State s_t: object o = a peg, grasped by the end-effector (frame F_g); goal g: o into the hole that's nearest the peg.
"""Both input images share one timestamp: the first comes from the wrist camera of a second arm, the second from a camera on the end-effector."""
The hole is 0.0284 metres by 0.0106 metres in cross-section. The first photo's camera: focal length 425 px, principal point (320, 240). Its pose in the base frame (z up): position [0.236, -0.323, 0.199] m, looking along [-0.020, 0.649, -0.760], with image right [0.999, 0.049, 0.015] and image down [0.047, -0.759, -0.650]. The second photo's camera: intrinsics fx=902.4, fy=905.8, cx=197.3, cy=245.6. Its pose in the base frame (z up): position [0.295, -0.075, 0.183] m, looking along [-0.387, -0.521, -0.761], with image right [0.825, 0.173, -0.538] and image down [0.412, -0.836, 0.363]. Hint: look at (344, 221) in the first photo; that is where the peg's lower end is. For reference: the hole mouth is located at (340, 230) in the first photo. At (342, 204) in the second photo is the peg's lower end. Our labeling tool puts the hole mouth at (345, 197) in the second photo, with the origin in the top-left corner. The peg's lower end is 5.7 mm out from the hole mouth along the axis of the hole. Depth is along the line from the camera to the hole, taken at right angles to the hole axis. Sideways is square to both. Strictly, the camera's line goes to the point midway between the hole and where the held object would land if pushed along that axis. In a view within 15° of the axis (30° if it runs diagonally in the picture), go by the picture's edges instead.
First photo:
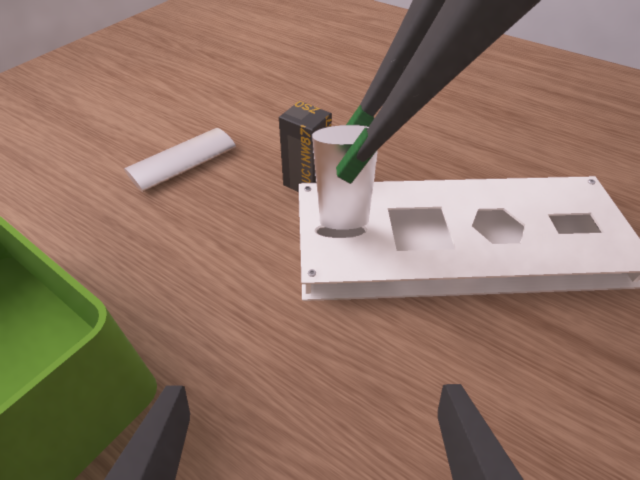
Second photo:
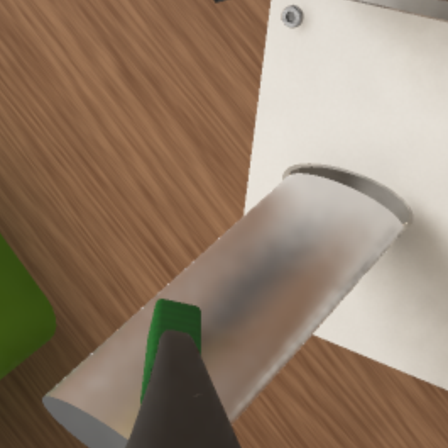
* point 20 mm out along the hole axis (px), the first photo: (342, 205)
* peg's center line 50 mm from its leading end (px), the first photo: (345, 168)
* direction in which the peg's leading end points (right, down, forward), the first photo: [0.04, 0.45, 0.89]
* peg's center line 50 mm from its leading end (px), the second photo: (195, 352)
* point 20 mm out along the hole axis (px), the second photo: (302, 231)
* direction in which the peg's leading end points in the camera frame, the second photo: [0.60, -0.53, 0.59]
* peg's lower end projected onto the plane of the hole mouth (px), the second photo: (353, 195)
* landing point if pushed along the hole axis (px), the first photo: (343, 228)

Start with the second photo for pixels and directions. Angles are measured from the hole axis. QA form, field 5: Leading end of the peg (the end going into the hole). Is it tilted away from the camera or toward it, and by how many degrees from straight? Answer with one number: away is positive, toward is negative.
-13°

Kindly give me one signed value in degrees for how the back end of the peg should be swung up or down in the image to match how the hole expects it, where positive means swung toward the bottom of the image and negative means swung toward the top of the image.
-5°

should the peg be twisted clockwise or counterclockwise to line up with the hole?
counterclockwise

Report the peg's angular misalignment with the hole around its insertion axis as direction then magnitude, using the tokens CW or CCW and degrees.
CW 3

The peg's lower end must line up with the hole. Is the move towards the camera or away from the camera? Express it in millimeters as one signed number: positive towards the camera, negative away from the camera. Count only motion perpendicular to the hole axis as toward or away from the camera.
-2.0

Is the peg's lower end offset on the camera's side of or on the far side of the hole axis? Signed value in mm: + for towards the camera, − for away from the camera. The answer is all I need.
2.0

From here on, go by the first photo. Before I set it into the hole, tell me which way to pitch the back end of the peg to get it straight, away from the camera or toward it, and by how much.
Away from the camera by 14°

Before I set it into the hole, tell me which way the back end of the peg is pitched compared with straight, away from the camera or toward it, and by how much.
Toward the camera by 14°
